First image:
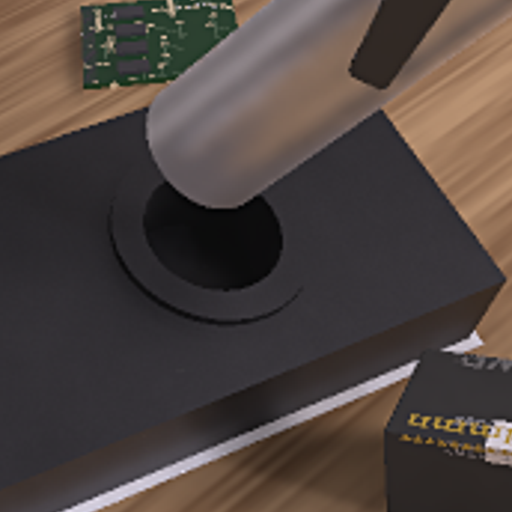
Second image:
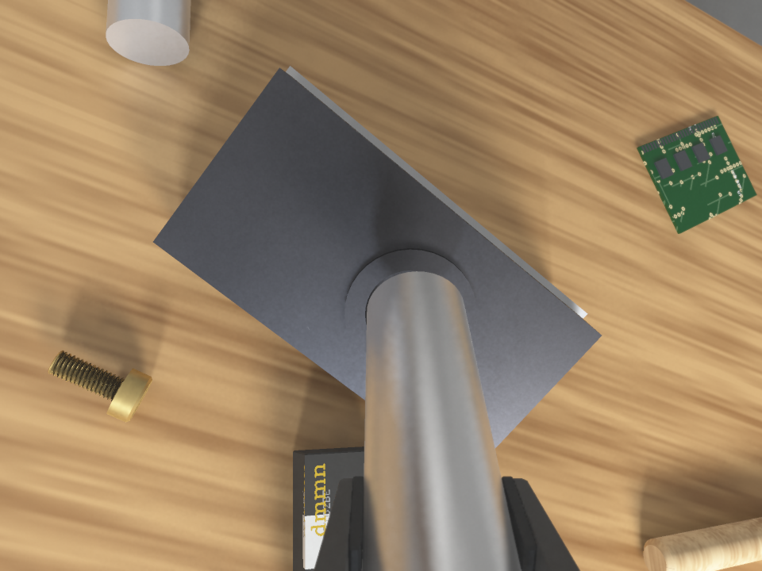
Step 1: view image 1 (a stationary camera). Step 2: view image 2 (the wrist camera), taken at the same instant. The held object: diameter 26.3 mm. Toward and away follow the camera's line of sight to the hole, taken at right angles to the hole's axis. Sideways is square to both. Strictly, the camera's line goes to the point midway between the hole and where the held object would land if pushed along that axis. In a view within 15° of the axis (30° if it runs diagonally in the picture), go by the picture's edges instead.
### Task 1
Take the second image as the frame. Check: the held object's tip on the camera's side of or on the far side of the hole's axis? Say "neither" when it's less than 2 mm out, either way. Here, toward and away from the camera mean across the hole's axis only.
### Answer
Camera's side
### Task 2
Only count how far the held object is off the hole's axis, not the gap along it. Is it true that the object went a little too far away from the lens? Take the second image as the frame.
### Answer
No
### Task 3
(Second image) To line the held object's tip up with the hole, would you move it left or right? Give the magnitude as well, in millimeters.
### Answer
Left, 1.6 mm
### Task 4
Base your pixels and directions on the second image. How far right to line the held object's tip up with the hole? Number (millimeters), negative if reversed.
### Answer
-1.6
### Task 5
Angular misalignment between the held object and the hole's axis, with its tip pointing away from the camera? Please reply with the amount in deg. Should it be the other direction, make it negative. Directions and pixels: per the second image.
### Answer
-20
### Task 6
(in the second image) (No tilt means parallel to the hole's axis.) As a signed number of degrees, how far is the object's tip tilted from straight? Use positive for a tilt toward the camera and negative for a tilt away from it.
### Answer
+20°
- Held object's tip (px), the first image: (206,144)
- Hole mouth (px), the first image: (213,229)
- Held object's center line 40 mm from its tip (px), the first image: (332,49)
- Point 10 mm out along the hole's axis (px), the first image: (225,201)
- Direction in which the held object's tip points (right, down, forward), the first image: [-0.49, 0.44, 0.76]
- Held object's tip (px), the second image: (415,312)
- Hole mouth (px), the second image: (410,314)
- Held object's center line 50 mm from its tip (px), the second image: (430,462)
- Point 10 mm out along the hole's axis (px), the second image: (412,324)
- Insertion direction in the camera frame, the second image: [0.00, -0.24, 0.97]
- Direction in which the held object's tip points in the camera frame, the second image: [-0.01, -0.56, 0.83]
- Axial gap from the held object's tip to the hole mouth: 23.1 mm
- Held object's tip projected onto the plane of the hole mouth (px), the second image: (411,291)
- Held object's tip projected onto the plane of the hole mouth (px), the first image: (178,213)
